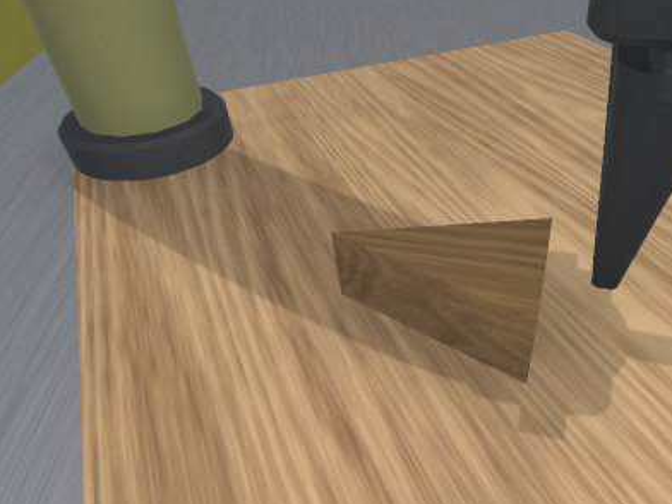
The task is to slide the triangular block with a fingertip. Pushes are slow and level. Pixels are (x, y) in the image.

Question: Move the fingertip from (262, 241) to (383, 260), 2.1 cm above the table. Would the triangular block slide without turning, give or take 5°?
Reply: Yes.
